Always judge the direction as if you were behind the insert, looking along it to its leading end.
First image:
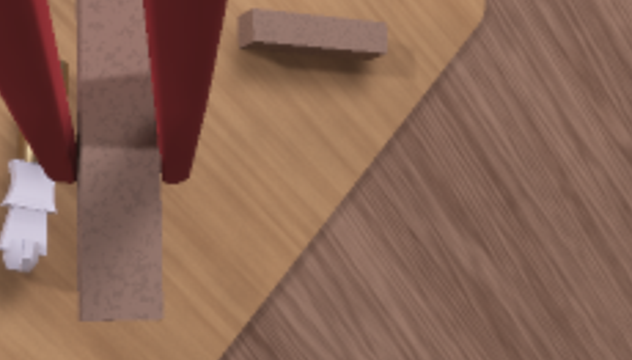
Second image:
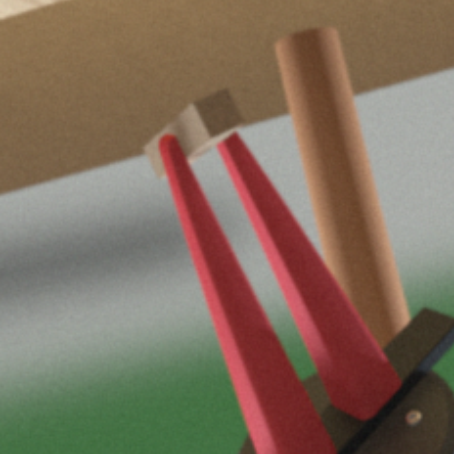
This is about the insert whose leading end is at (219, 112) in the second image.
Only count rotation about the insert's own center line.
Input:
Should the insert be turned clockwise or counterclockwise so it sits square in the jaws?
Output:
Clockwise
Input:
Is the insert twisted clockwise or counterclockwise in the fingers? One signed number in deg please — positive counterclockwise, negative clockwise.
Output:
12
